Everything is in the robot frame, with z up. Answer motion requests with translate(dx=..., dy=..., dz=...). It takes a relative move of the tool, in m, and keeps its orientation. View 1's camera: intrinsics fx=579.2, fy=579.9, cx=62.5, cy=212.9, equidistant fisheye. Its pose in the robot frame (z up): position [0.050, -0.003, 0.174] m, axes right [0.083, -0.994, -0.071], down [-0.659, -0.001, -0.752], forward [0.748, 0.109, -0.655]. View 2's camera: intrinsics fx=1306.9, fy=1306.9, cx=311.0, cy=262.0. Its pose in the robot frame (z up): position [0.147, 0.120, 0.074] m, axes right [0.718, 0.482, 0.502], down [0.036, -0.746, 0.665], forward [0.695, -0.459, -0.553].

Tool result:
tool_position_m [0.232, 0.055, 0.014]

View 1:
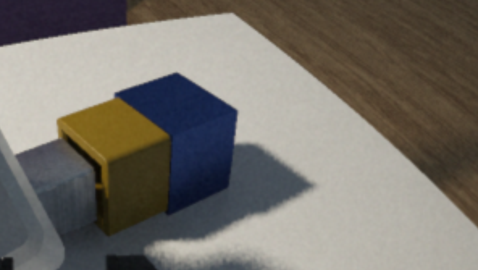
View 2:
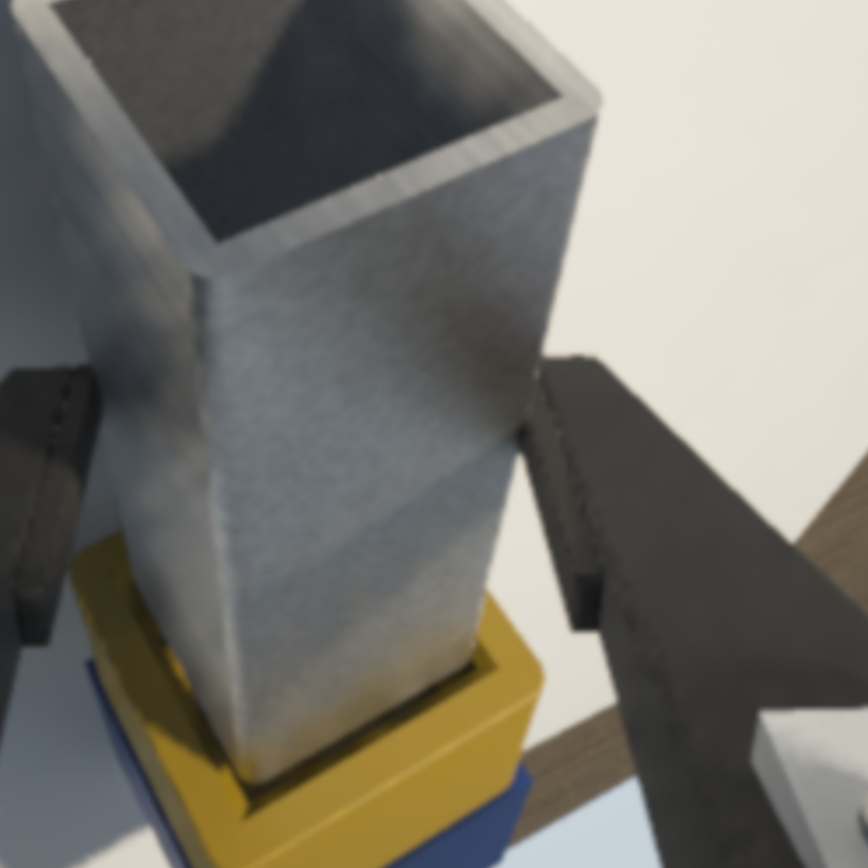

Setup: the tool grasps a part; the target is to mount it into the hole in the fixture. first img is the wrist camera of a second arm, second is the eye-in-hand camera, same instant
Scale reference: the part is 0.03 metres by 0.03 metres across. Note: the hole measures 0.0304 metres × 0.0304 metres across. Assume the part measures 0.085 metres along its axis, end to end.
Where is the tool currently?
[0.232, 0.055, 0.014]
